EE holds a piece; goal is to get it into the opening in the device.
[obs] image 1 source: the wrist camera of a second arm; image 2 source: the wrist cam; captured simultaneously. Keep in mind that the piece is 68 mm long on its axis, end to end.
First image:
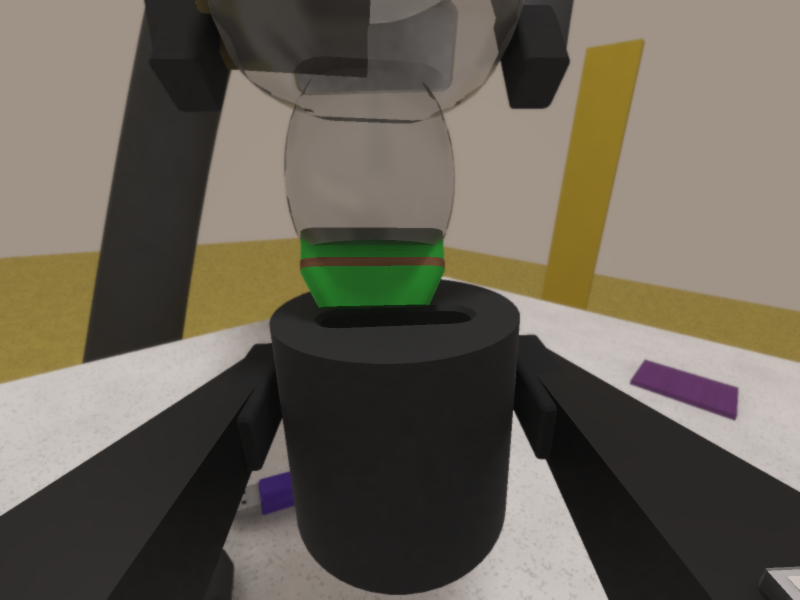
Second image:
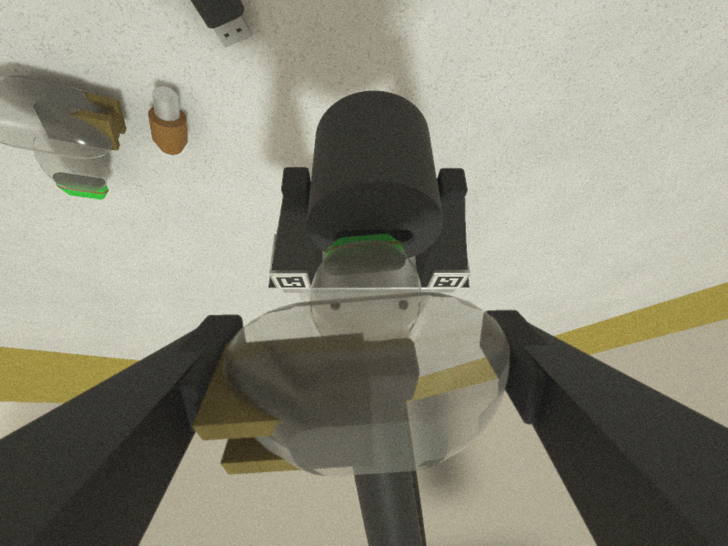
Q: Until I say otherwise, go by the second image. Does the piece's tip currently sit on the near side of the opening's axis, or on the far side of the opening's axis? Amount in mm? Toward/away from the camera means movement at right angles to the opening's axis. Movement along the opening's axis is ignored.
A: near side, 0.3 mm
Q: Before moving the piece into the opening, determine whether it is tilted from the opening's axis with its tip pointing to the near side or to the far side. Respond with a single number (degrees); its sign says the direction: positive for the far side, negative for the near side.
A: 24
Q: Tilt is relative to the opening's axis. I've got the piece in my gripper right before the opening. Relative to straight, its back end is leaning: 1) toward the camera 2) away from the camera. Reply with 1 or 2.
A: 1
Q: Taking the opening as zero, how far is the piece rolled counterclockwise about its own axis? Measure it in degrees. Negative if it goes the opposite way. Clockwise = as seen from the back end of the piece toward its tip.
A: 5
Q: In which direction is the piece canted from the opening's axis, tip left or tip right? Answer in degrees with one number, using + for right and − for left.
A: -1
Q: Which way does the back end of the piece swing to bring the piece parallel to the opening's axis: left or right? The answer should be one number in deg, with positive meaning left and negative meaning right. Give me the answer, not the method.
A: 1
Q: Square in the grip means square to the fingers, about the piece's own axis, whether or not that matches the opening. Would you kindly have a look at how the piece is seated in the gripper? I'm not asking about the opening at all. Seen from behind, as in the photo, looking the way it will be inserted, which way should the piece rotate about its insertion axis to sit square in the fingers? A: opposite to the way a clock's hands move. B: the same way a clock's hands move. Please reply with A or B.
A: B
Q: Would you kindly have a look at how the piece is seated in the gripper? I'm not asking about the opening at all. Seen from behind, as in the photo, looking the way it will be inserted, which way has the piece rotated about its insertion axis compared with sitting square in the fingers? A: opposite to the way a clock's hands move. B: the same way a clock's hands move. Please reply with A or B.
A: A
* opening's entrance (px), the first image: (395, 315)
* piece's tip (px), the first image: (375, 306)
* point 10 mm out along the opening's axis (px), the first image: (393, 258)
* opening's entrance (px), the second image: (374, 238)
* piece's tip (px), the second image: (364, 242)
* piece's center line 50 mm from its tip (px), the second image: (367, 364)
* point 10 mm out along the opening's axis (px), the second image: (375, 263)
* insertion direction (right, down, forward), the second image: [-0.01, -0.86, 0.50]
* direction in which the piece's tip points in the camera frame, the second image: [-0.02, -0.58, 0.81]
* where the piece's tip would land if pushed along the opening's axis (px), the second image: (364, 238)
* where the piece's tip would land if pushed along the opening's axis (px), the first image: (375, 315)
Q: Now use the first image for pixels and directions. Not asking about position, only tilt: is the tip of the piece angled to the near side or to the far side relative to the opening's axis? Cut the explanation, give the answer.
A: near side
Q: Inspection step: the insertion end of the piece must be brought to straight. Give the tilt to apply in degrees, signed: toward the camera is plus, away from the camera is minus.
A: -24°
